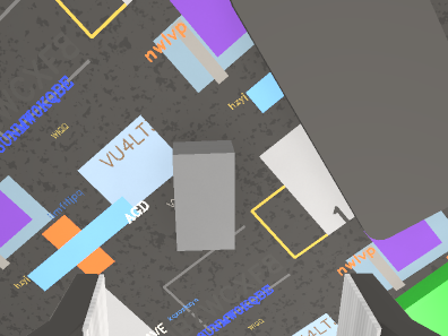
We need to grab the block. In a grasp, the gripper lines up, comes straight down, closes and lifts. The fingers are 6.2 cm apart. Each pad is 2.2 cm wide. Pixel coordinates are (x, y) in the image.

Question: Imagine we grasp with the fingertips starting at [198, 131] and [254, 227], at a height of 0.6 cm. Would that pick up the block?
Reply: No.
